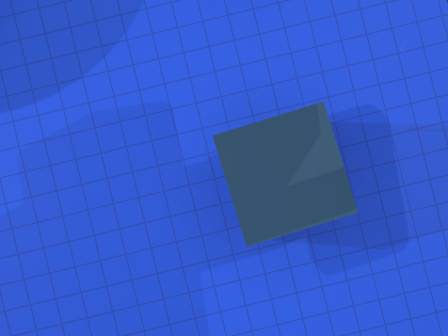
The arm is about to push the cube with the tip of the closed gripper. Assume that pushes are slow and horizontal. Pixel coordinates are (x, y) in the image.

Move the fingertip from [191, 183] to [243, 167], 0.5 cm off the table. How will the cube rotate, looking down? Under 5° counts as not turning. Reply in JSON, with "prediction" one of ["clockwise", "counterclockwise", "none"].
{"prediction": "clockwise"}

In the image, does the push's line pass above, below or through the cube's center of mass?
Above it

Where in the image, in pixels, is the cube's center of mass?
[282, 177]
